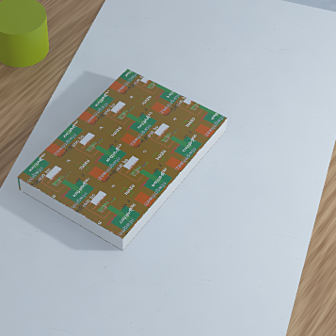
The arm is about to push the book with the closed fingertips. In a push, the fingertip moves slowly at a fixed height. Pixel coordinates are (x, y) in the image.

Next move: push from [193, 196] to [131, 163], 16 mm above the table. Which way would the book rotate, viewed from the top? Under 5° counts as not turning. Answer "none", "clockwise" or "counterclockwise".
clockwise
